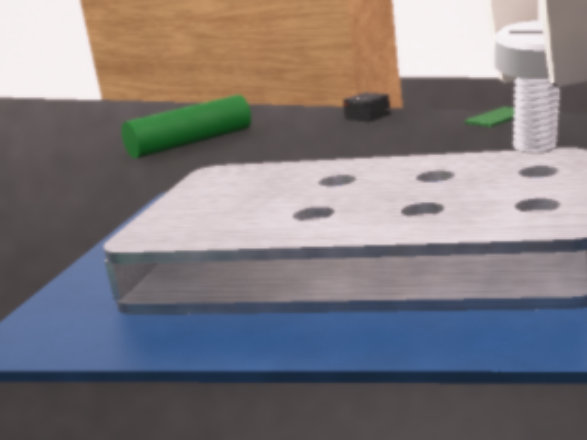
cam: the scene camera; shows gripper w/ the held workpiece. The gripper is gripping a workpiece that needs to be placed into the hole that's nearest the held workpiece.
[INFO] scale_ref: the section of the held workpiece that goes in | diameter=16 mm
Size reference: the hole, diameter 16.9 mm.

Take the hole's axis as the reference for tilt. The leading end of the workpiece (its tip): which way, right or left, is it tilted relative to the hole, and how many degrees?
Left, 3.9°
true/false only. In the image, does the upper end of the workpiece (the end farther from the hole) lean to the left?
false
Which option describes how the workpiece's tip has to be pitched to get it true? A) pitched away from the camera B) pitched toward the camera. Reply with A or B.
B
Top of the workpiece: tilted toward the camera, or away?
Toward
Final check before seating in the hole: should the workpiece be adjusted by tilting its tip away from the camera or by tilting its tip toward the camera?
It should be adjusted by tilting its tip 7.7° toward the camera.
